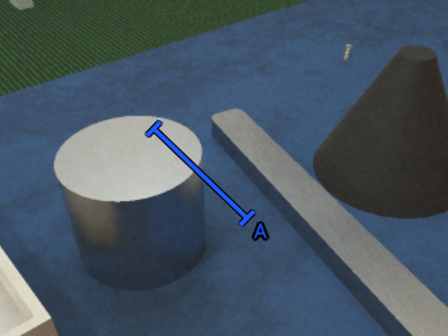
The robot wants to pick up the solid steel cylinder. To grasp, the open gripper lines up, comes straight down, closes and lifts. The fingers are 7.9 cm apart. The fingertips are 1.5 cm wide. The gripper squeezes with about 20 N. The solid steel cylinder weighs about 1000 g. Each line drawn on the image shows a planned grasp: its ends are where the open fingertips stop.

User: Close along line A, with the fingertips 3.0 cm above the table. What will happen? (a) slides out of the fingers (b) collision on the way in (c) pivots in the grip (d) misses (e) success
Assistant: a
